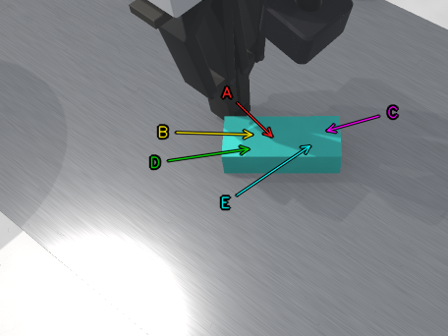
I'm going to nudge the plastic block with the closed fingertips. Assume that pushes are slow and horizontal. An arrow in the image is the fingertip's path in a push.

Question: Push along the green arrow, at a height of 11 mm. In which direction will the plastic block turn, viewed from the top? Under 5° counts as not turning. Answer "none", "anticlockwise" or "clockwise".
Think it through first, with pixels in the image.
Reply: The push goes from [168, 160] to [248, 149].
In the image, it goes mostly right.
The center of mass is at [282, 144].
The push's line passes through the center of mass.
Pushing right, through the center of mass, slides it with almost no turn.
Answer: none
